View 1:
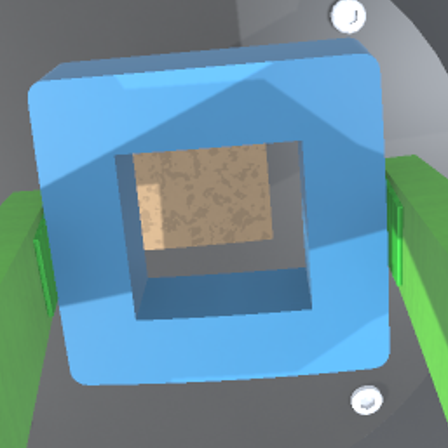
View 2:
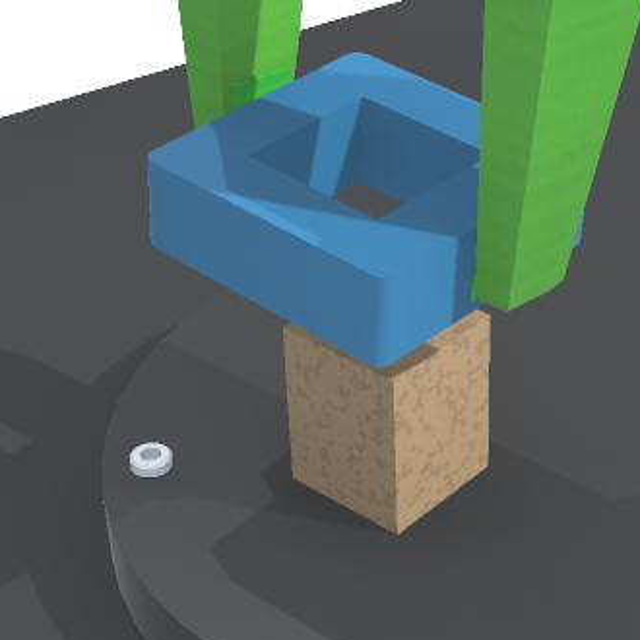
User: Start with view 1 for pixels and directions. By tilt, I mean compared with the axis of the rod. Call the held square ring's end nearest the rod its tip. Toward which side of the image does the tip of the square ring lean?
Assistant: Right
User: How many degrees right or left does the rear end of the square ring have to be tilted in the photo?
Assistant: 3° right.
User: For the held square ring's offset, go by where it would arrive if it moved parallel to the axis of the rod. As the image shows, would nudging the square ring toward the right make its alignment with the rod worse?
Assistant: Yes
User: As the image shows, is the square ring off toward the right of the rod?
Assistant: Yes
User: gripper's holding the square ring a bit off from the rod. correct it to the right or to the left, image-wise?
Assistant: to the left
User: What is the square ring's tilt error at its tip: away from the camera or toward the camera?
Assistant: The tip is off by 2° toward the camera.
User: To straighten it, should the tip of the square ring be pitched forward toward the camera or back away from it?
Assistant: The tip should be pitched back away from the camera.
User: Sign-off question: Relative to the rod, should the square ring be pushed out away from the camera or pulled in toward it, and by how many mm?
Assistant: Out away from the camera, 1.1 mm
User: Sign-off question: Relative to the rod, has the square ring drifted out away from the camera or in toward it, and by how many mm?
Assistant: In toward the camera, 1.1 mm
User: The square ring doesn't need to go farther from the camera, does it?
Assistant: Yes, it does.
